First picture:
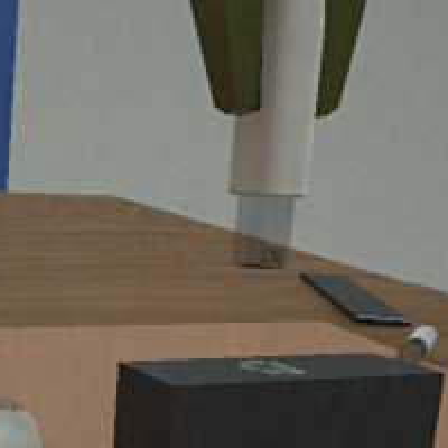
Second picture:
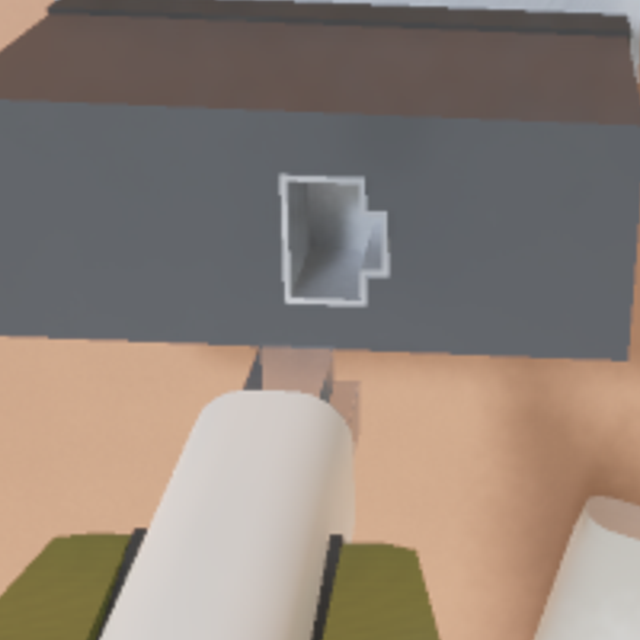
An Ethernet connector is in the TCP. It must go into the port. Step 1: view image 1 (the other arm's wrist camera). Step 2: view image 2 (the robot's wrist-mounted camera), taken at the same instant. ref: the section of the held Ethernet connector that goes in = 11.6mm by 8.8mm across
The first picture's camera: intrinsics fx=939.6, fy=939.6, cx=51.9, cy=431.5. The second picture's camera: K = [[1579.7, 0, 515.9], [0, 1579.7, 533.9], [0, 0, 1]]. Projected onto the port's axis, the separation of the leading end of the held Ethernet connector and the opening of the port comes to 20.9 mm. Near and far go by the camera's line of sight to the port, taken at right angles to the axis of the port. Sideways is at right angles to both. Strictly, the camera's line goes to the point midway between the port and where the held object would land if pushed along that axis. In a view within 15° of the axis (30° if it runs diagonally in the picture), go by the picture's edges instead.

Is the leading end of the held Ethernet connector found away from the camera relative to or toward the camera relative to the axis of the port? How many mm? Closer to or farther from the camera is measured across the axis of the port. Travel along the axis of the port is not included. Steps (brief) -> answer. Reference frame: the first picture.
The first picture: tip at [259, 266], port at [271, 367]
The second picture: tip at [300, 402], port at [324, 241]
Let g be the gap along the axis, d the offset away from the first picture's camera, and s the offset to the right in the first picture
s ≈ -4.7 mm
In the first picture it looks 21.8 mm out along the axis: 0.98 g + 0.18 d = 21.8
In the second picture it looks 14.4 mm out along the axis: 0.35 g + 0.9 d - 0.25 s = 14.4
Solving: g = 21.0 mm, d = 6.5 mm
So: 6.5 mm away

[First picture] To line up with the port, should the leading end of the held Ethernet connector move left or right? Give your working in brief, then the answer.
Tip at [259, 266], port at [271, 367]
Gap along the axis ≈ 20.9 mm
Pushed straight in, it lands at [250, 360]
Its miss has a component of 21.7 px left
Scale that way ≈ 4.61 px/mm
Offset = 21.7 / 4.61 = 4.7 mm
So: Right
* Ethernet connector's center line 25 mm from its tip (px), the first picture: [270, 147]
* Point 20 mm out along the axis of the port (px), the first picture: [280, 274]
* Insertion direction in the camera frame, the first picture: [-0.04, 0.96, 0.26]
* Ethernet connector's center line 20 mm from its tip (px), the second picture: [267, 507]
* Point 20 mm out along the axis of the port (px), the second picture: [297, 316]
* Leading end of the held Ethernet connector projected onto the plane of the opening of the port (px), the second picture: [326, 317]

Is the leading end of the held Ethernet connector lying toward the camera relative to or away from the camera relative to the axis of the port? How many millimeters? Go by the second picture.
7.6 mm away
